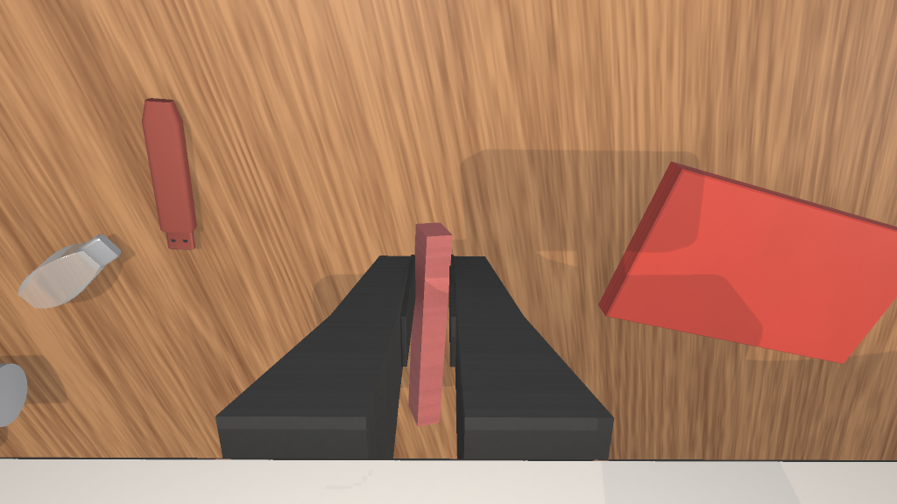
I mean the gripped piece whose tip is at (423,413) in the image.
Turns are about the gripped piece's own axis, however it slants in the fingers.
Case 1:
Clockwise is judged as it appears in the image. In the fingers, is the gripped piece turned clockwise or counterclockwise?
Counterclockwise

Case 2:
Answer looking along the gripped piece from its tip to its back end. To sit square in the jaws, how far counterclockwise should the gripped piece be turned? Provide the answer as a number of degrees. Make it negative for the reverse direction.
19.1
